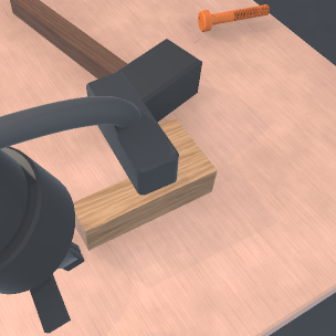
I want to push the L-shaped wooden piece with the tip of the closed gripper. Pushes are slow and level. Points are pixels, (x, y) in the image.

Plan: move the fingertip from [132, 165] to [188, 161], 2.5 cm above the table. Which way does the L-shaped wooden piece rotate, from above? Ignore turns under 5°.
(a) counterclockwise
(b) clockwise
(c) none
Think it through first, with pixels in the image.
In the image, it goes mostly right.
The center of mass is at [151, 185]. Projected to the push's height, it's at [151, 180].
The push's line passes above the center of mass.
Pushing right, above the center of mass, turns it clockwise.
Answer: b
